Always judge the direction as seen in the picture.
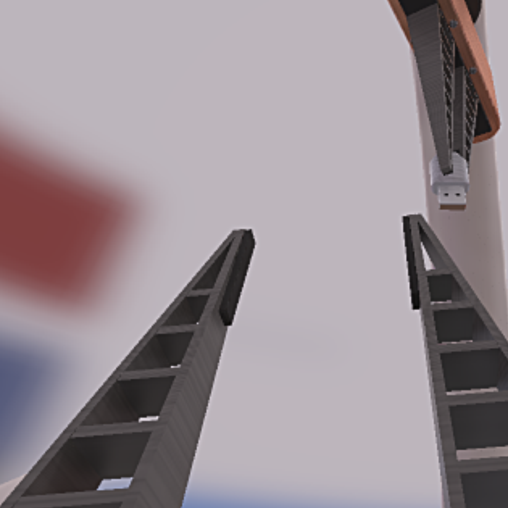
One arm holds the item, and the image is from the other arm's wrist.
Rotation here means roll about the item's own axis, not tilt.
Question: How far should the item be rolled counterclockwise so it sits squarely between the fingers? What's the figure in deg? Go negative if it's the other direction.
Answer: +28

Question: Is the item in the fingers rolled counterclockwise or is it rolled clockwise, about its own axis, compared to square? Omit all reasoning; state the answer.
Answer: Clockwise
